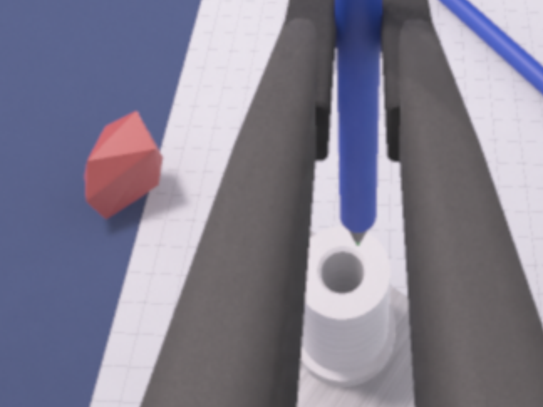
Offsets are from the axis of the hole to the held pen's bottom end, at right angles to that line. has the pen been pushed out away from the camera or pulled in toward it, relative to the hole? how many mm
pulled in toward the camera, 4.7 mm
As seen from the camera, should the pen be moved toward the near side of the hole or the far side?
far
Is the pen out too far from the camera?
No
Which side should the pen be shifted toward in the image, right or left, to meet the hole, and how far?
Left, 3.8 mm
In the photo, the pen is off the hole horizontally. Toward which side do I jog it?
The left side
